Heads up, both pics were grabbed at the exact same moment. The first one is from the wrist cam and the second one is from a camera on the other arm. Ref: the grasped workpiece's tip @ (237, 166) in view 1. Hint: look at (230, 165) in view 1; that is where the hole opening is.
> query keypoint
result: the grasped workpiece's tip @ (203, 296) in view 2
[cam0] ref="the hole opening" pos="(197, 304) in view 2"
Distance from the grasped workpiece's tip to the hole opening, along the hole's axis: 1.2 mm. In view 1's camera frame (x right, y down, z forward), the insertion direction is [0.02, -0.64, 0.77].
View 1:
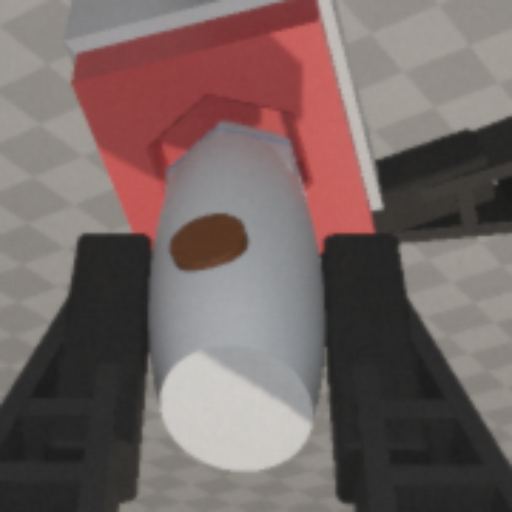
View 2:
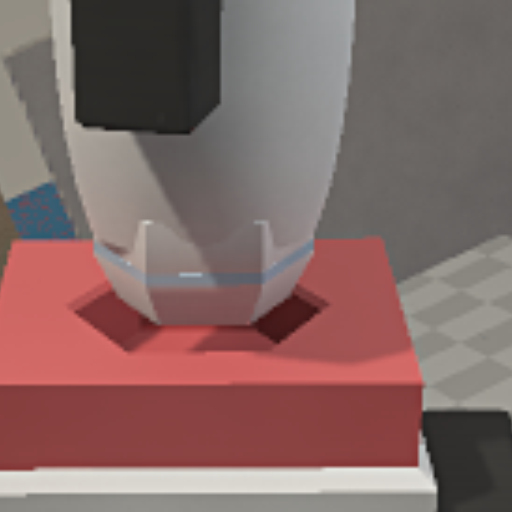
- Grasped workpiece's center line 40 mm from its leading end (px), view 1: (236, 375)
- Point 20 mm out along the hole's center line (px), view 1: (230, 258)
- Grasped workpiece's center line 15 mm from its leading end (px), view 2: (203, 128)
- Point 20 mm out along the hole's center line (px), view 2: (196, 80)
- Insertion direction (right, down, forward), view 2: [0.01, 0.88, 0.48]
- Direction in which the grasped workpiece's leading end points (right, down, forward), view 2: [0.01, 0.88, 0.47]
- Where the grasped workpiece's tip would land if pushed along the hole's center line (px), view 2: (204, 309)
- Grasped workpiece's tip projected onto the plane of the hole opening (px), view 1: (237, 160)
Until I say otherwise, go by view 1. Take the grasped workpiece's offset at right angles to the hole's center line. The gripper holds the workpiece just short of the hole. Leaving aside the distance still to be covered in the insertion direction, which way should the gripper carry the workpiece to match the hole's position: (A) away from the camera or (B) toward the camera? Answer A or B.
A
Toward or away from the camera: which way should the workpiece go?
Away from the camera
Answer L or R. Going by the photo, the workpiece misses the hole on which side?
R
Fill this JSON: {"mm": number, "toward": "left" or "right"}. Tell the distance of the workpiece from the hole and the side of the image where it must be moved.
{"mm": 0.9, "toward": "left"}
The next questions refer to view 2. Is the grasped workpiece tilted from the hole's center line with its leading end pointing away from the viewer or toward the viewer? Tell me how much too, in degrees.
0 degrees
